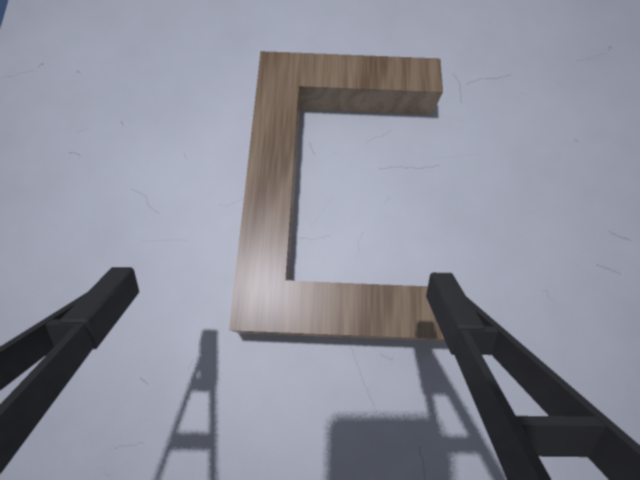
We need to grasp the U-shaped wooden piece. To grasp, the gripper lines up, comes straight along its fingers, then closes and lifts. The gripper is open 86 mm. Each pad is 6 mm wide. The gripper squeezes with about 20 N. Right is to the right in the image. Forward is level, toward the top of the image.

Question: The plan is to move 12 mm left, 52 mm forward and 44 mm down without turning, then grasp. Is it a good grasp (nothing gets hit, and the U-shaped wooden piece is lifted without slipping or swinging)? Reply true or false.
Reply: true
